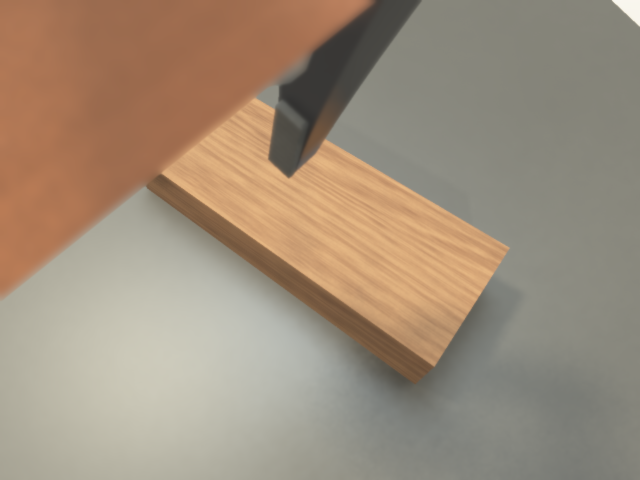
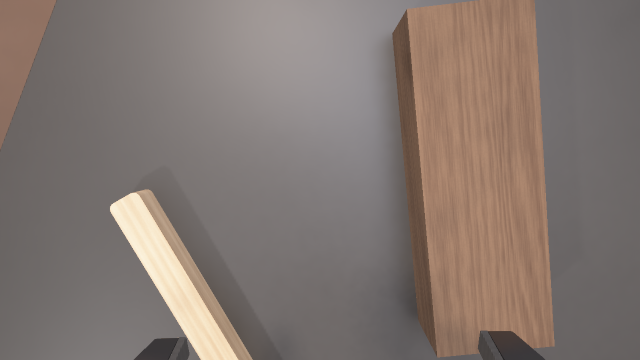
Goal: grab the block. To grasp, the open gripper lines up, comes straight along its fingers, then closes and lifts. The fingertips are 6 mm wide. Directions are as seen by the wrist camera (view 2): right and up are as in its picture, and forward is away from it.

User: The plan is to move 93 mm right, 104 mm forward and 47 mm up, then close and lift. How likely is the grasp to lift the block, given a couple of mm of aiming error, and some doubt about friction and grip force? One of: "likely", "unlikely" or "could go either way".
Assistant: unlikely

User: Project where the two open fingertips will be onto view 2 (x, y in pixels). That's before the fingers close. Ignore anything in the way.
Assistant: [424, 176] and [571, 172]

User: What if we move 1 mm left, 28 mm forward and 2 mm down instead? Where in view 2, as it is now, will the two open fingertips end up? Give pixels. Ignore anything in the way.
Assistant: [214, 315] and [442, 310]
